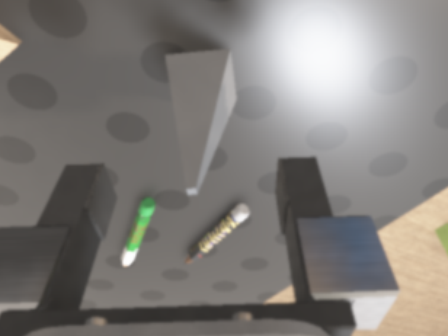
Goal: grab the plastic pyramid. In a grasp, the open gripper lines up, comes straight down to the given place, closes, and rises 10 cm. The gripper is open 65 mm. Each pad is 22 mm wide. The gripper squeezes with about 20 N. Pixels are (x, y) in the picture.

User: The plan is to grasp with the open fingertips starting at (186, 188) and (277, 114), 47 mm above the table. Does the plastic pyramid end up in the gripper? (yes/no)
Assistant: no
